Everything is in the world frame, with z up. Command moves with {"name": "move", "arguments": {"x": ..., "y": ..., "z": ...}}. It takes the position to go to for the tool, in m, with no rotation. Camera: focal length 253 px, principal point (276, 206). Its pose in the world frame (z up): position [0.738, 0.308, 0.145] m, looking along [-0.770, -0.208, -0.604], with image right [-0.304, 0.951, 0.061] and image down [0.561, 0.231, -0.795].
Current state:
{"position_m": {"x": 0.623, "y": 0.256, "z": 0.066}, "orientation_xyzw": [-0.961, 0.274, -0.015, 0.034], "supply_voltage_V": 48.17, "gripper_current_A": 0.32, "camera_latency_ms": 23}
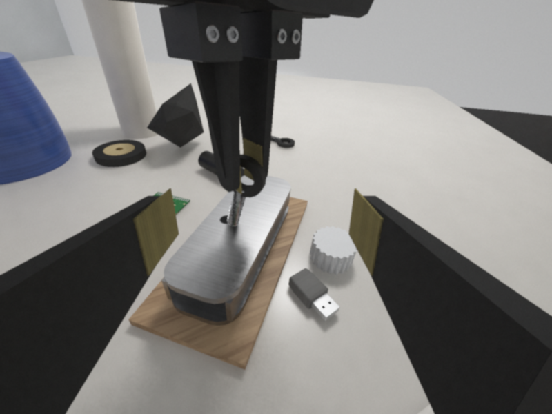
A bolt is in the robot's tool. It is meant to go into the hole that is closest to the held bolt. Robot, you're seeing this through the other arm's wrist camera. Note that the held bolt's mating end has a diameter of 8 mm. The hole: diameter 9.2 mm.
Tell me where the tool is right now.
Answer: {"x": 0.623, "y": 0.256, "z": 0.066}
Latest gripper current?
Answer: 0.32 A
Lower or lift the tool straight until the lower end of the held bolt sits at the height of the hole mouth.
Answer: {"name": "move", "arguments": {"x": 0.623, "y": 0.256, "z": 0.065}}
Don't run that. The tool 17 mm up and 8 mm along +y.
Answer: {"name": "move", "arguments": {"x": 0.623, "y": 0.264, "z": 0.083}}
